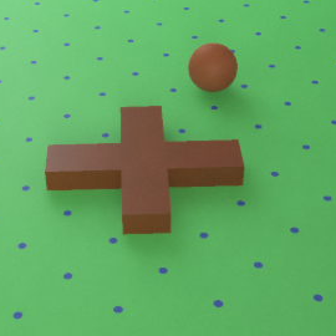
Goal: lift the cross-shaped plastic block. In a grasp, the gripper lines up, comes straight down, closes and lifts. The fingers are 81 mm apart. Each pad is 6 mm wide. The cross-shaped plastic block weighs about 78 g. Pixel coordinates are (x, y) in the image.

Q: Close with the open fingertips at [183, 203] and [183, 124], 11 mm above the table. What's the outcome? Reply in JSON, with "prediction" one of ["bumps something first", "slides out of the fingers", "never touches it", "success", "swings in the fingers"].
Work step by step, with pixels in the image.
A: Way in: clear.
The fingers overlap it by 4 mm from their tips.
Width at the pads: 27 mm
Once gripped, the pads press on it head-on.
Weight: about 78 g
Center of mass: [143, 164], 25 mm horizontally from the middle of where it's gripped
The pads can hold that.
Answer: {"prediction": "success"}
